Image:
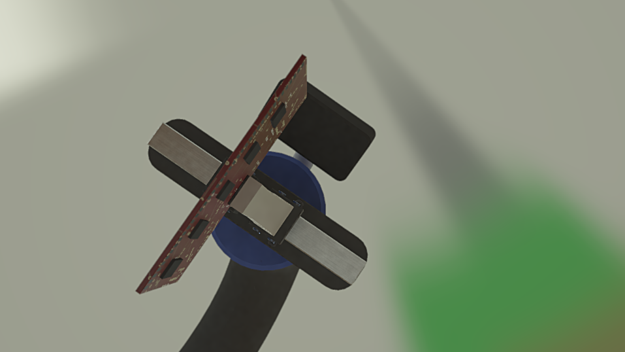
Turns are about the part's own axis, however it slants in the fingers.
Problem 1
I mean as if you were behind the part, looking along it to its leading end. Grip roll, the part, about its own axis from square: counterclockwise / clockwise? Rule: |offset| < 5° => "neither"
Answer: neither
